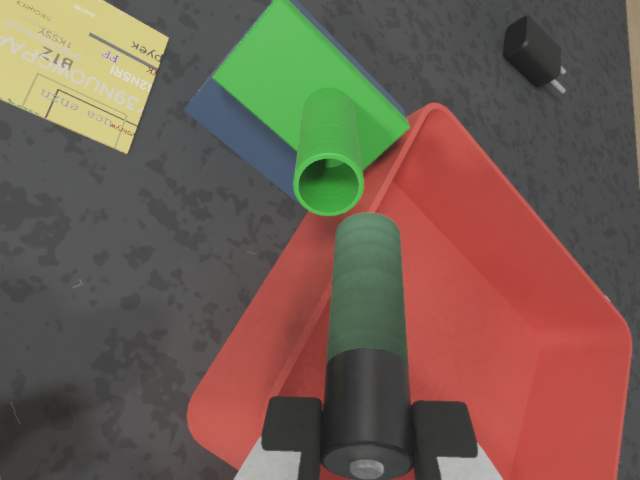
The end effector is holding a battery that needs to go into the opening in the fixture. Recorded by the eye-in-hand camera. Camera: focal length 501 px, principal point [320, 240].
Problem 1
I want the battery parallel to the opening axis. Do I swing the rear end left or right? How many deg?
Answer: 4 degrees right

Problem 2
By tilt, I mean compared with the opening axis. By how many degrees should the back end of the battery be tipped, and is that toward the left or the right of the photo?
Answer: 4°, toward the right.

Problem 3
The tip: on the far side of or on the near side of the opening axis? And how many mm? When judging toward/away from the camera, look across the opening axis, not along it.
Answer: 3.6 mm to the far side

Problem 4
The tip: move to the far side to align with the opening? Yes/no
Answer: no

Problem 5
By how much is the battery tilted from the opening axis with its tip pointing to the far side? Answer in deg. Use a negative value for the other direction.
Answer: -10

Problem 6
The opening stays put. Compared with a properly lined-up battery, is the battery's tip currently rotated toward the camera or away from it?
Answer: The tip is rotated 10° toward the camera.
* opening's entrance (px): [328, 186]
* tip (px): [367, 235]
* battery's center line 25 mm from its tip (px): [367, 327]
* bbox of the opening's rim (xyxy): [298, 158, 358, 212]
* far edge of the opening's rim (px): [330, 212]
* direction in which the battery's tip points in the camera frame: [0.07, -0.69, 0.72]

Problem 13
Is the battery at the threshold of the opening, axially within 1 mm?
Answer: no
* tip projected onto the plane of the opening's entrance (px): [363, 196]
